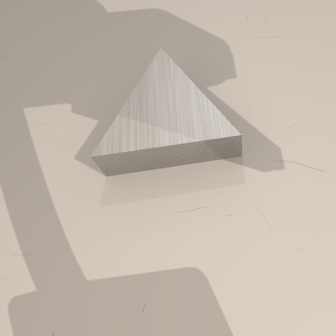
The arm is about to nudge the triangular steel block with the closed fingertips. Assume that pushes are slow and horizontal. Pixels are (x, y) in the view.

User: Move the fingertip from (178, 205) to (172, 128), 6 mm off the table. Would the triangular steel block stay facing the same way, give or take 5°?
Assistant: Yes.

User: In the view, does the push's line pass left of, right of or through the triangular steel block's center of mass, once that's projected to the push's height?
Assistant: Through it

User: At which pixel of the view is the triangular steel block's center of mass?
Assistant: (169, 121)

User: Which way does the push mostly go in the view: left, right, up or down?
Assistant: up
